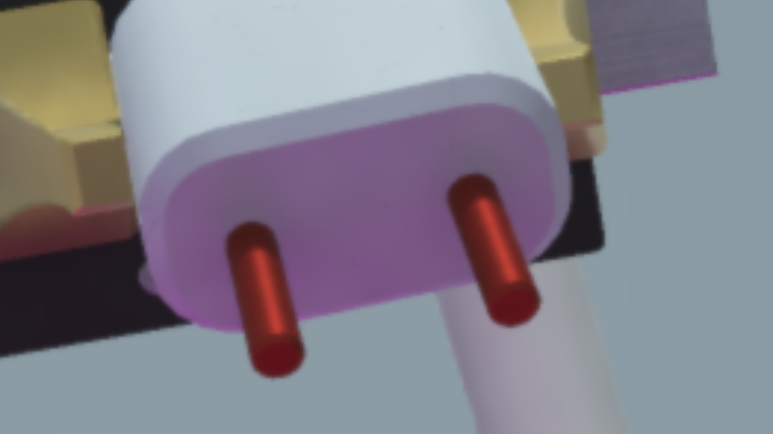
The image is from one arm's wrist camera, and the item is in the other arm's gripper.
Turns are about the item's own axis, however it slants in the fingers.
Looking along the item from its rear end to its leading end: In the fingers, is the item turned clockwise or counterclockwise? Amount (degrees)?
Clockwise, 3°
